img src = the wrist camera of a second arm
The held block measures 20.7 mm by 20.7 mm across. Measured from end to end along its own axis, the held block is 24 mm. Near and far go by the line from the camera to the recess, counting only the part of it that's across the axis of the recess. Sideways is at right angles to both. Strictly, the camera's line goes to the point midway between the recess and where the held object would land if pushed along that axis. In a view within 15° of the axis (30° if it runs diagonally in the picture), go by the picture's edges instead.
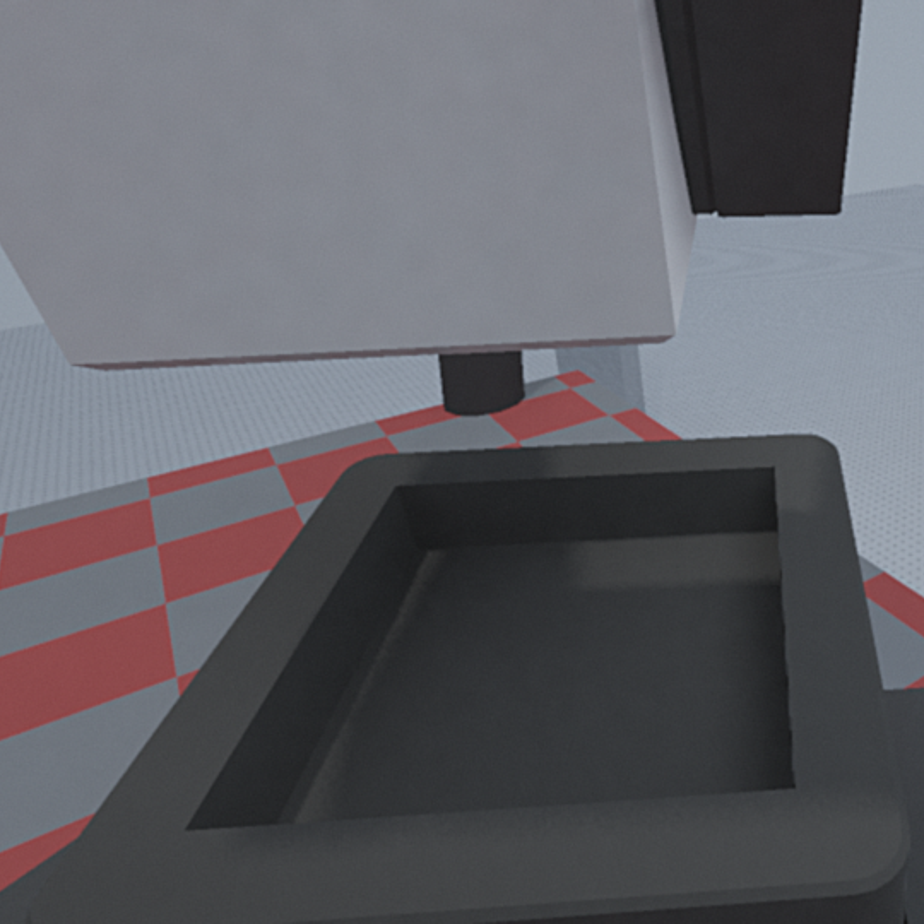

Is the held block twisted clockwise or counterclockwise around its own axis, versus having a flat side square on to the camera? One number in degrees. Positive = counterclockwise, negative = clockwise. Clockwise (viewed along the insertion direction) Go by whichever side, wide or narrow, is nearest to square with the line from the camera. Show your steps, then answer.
Across its leading end, its midline runs from (245, 270) to (682, 250)
Square to the camera, that would run from (219, 299) to (675, 227)
So it's rolled about 20° clockwise
Answer: -20
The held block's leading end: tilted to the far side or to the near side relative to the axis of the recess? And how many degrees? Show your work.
If it were straight, the held block would be seen about 73° from end-on
It's seen about 72° from end-on
Its rear end leans 73 - 72 = 1° to the near side, so its leading end points to the far side
Answer: 1° to the far side
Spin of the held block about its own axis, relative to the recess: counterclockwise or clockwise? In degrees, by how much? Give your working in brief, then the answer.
Across its leading end, its midline runs from (245, 270) to (682, 250)
Matched to the recess, that would run from (243, 271) to (682, 249)
So it's rolled about 1° clockwise
Answer: 1° clockwise
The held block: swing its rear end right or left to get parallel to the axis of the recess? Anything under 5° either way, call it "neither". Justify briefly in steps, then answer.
Leading end at (465, 260)
10 mm back along its center line: (399, 10)
If it were straight, that would be at (404, 9)
The difference has a component of 4.8 px left
At about 27.85 px/mm, that's 4.8 / 27.85 = 0.2 mm
Its rear end leans asin(0.2 / 10) = 1° that way, so its leading end points right
Answer: neither
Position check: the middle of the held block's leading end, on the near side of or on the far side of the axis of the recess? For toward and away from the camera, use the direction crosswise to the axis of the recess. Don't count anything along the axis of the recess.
near side
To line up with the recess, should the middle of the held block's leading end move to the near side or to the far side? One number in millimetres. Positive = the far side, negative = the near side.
0.7
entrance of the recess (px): (551, 604)
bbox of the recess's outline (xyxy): [183, 466, 795, 831]
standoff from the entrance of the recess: 21.4 mm
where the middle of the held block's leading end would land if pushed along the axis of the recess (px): (551, 612)
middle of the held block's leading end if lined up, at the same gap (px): (467, 255)
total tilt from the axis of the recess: 1°
